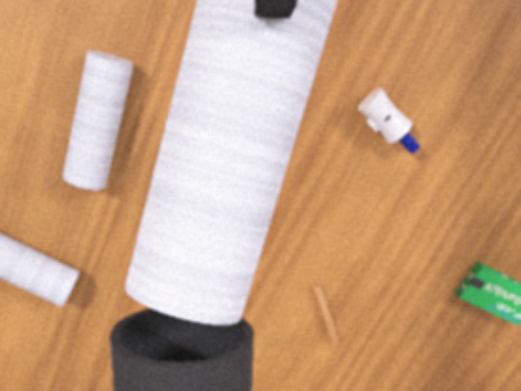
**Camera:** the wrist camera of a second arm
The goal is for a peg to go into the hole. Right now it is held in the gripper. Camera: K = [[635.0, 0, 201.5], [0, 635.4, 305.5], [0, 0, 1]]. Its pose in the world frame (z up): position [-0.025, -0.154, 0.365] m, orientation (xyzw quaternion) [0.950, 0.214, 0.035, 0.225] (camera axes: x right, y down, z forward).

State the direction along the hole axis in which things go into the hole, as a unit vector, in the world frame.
[0.42, -0.90, 0.05]
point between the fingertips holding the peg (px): (265, 19)
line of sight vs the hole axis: 64 degrees
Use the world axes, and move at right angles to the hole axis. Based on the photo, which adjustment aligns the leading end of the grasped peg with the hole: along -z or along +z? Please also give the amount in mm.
+z, 3.5 mm
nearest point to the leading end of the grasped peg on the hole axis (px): (182, 308)
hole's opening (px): (182, 332)
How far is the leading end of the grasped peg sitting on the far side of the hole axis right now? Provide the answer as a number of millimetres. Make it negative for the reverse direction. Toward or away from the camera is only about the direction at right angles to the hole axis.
+3.5
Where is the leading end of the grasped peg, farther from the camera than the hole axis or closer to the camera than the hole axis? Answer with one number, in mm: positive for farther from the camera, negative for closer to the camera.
+3.5
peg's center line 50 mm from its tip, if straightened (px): (180, 34)
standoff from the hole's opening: 5.3 mm
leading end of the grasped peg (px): (183, 301)
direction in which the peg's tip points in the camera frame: [-0.27, 0.93, 0.25]
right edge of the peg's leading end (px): (240, 316)
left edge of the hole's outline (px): (119, 333)
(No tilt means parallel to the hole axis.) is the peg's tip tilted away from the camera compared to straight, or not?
no
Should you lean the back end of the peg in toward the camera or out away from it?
toward
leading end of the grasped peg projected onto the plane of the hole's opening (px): (183, 325)
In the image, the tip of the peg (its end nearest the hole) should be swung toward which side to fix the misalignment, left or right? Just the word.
right
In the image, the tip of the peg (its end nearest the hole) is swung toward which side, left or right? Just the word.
left
